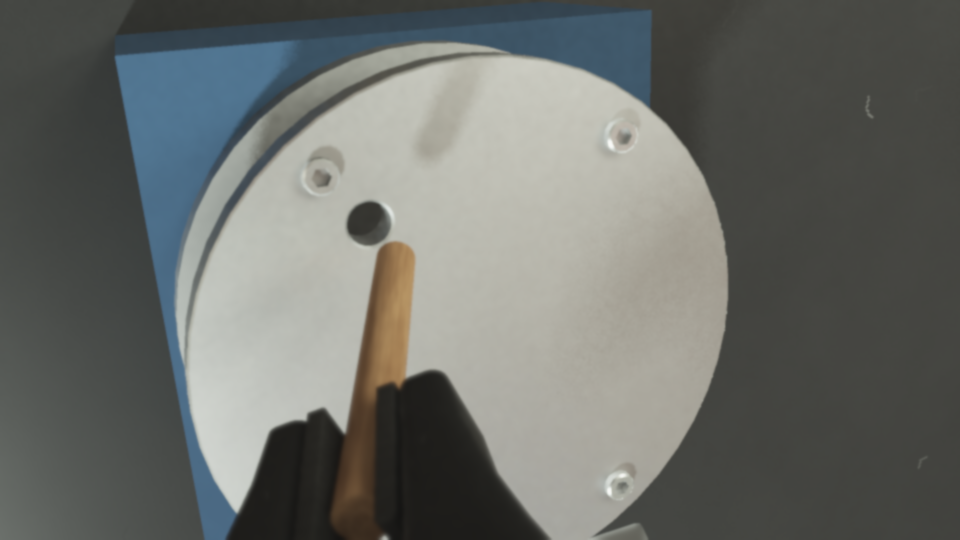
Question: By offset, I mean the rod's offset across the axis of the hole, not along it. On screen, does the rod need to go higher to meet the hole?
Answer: Yes
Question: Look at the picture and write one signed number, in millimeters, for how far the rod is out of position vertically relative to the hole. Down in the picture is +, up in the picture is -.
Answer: +2.1 mm
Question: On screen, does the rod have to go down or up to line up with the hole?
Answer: Up
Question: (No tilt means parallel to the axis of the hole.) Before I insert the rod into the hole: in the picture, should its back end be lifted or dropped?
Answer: Lifted
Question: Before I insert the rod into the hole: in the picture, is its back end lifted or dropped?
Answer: Dropped
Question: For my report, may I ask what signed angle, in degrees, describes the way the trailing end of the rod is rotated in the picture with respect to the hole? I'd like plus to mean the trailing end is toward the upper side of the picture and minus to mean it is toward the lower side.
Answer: -8°
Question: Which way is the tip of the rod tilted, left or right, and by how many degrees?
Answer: Right, 20 degrees
